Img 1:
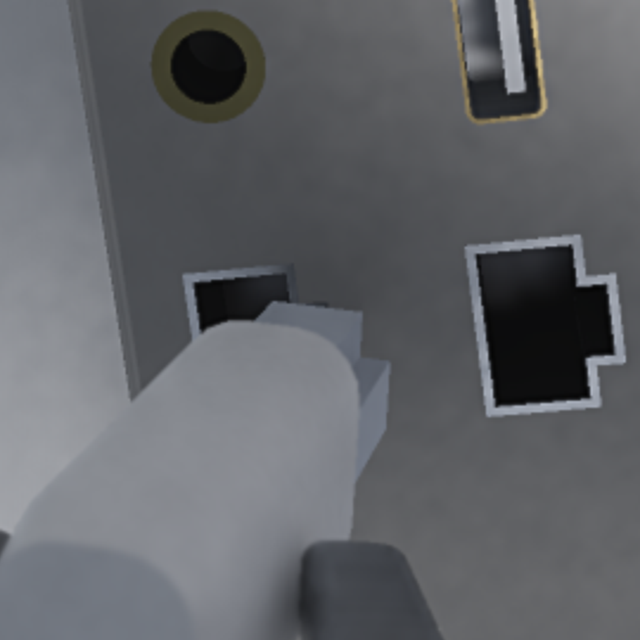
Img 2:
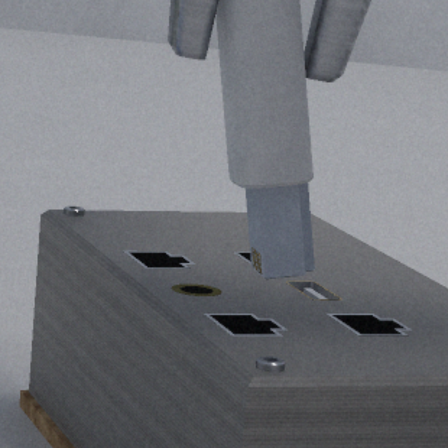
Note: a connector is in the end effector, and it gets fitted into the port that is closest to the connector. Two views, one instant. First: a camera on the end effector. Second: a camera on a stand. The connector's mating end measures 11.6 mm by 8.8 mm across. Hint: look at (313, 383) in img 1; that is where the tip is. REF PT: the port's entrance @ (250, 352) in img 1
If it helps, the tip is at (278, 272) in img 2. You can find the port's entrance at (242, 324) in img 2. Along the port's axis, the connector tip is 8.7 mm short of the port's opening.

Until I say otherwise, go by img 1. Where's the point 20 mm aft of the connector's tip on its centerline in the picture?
(248, 473)
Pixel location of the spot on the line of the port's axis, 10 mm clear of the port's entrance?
(237, 402)
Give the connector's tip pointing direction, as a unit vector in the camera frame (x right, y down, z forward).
[0.28, -0.08, 0.96]
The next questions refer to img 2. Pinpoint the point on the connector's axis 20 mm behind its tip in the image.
(268, 150)
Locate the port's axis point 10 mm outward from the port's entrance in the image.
(247, 265)
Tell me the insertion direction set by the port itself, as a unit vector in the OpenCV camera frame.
[-0.06, 0.98, 0.20]
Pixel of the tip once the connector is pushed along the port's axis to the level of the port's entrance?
(273, 324)
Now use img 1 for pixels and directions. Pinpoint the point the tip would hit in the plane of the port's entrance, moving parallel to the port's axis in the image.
(320, 341)
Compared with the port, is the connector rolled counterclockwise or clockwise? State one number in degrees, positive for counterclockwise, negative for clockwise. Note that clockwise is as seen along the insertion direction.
-10.4
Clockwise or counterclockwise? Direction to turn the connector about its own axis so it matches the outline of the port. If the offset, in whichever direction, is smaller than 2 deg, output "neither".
counterclockwise
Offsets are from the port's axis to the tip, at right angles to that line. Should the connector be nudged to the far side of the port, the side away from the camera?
Yes
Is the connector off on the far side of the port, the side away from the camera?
No
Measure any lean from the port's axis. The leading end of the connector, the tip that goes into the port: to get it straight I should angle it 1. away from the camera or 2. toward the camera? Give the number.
2
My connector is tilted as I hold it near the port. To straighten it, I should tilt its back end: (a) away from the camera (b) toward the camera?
a
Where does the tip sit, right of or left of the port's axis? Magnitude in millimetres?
5.1 mm right
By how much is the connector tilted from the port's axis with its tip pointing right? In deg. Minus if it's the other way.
9.4
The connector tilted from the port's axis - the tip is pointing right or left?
right
